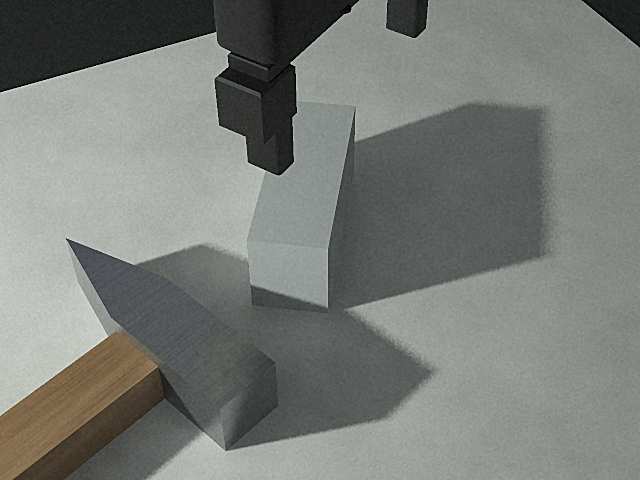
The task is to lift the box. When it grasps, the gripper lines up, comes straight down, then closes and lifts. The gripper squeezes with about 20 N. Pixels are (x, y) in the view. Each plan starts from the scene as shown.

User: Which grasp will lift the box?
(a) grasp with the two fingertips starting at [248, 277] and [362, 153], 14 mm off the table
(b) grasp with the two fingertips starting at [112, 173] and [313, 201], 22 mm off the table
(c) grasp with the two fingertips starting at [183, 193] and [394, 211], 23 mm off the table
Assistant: (c)

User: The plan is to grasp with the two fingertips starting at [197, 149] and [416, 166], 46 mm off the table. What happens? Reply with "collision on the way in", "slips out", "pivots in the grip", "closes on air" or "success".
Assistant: closes on air

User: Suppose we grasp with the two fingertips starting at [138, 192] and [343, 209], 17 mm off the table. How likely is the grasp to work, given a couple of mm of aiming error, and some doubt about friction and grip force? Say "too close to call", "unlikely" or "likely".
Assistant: too close to call
